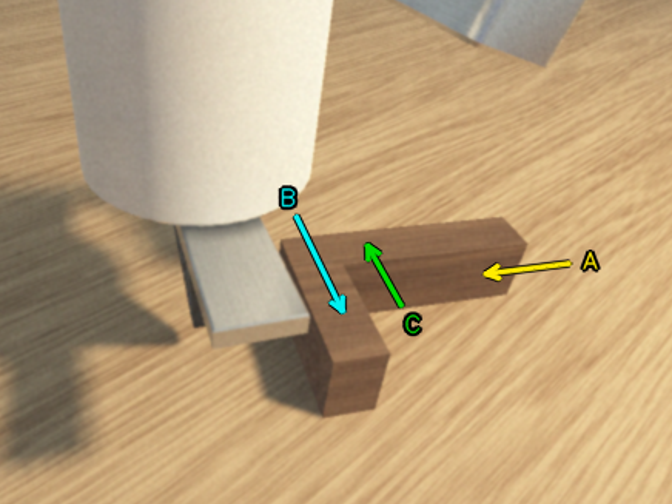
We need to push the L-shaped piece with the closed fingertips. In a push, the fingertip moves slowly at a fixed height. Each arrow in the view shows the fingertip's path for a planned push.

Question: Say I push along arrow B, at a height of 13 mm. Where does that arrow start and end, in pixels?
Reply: From (296, 216) to (342, 310)

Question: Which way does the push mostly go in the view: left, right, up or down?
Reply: down

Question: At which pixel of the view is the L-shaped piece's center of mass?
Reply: (381, 287)

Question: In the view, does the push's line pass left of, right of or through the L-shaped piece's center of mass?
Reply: Left of it

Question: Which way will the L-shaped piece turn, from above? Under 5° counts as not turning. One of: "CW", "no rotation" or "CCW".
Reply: CCW
